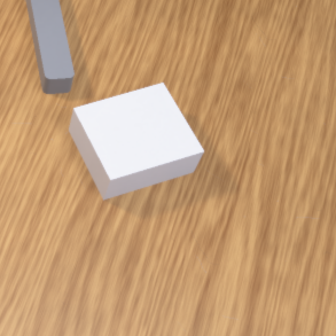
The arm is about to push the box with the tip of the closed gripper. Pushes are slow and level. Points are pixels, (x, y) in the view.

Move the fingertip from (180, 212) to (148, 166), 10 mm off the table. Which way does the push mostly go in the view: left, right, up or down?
up

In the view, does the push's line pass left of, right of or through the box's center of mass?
Through it

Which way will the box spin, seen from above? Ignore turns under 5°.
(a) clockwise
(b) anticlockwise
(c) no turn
c
